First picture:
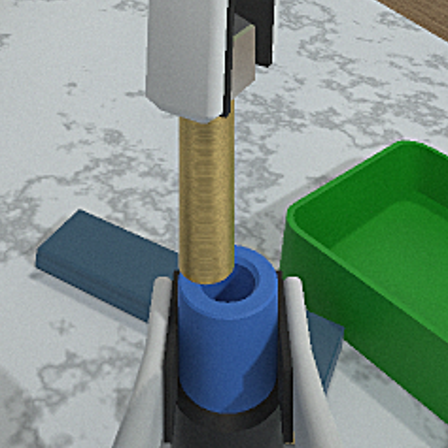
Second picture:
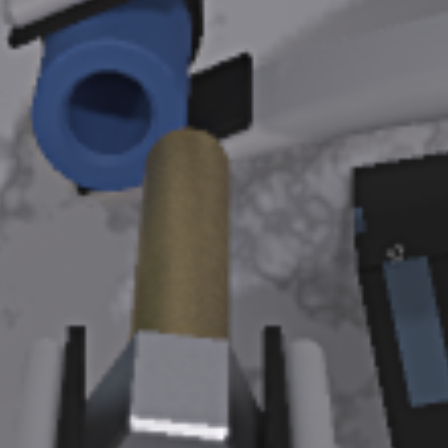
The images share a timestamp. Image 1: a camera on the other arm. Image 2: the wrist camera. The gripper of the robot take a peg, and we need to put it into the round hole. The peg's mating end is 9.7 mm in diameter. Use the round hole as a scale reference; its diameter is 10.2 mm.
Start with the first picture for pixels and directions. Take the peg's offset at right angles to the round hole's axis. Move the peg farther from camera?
Yes
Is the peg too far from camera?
No
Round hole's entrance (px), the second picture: (108, 117)
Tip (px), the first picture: (206, 265)
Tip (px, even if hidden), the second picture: (187, 168)
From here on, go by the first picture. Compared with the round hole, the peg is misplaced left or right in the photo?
Left
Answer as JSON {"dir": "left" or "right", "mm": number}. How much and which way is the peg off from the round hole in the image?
{"dir": "left", "mm": 3.8}
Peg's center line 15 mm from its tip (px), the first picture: (206, 180)
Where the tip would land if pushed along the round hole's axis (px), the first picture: (206, 316)
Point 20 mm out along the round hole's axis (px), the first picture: (227, 172)
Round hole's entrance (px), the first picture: (227, 277)
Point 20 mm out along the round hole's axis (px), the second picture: (92, 241)
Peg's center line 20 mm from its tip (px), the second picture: (180, 305)
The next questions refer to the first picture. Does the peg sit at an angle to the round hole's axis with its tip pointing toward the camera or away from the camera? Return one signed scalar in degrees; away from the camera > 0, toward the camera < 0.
0
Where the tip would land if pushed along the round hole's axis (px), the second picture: (190, 116)
